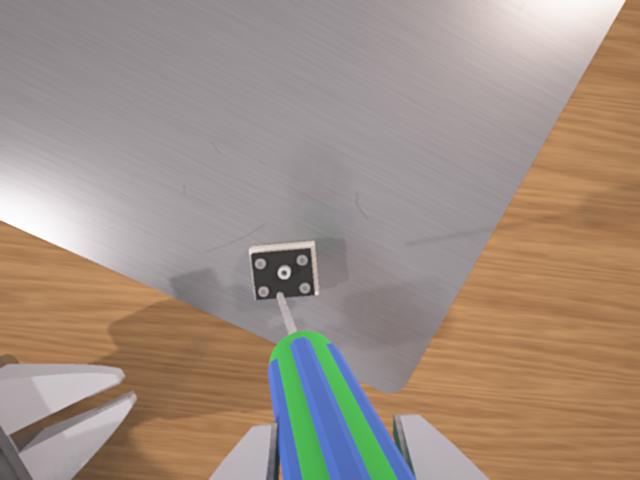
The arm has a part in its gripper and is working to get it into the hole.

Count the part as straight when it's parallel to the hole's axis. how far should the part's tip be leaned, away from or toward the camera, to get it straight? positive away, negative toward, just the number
-5°
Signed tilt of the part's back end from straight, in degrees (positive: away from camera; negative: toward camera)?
-5°
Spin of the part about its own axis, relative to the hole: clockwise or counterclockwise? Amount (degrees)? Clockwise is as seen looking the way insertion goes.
Hard to tell from this view: somewhere between 7° clockwise and 36° counterclockwise. A closer look or another angle would help.
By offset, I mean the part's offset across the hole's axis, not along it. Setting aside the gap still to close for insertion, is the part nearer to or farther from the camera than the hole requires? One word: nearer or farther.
farther
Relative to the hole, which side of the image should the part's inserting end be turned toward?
Right
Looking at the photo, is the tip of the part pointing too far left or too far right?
It's pointing too far left.
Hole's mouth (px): [284, 273]
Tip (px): [279, 295]
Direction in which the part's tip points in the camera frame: [-0.20, -0.14, 0.97]
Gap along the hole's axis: 35.9 mm
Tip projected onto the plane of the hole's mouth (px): [285, 275]
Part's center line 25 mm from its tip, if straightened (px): [273, 313]
